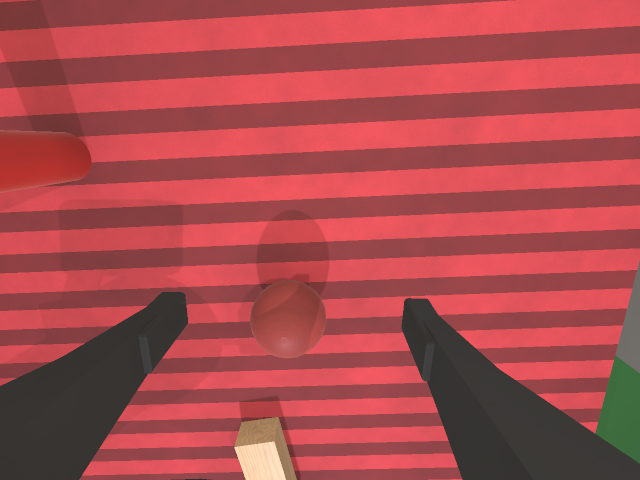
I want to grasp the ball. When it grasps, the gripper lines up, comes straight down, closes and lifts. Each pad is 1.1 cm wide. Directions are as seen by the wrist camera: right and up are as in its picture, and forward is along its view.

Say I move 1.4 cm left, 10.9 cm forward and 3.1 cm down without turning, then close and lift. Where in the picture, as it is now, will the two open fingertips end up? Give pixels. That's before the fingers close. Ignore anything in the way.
(229, 319) and (344, 322)

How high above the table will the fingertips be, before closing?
3.3 cm

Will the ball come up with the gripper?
Yes
